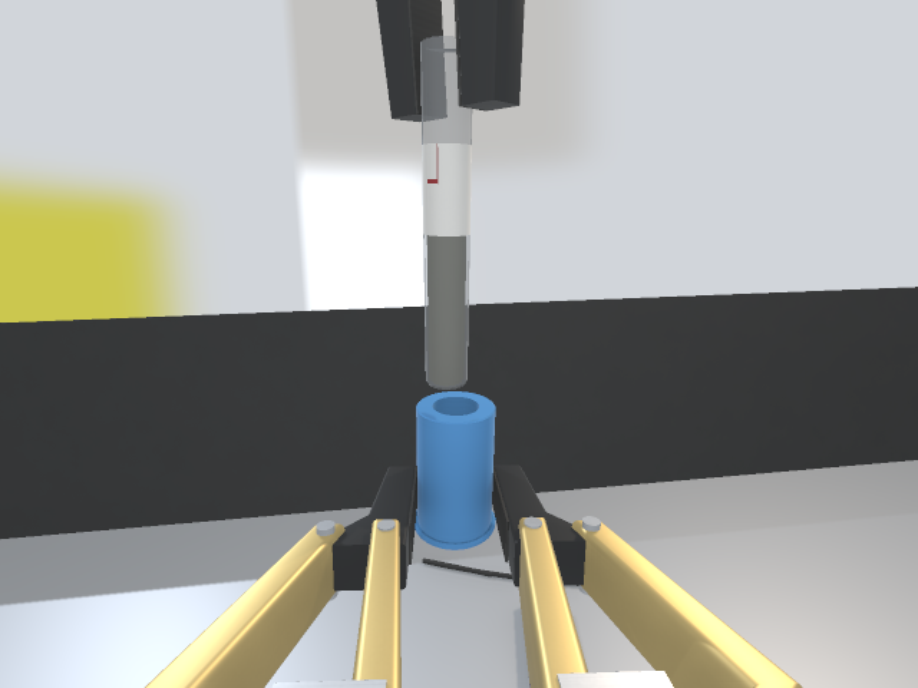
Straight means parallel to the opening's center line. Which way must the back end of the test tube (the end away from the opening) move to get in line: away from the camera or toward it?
Away from the camera

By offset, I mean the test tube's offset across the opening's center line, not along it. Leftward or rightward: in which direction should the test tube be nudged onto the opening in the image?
Rightward
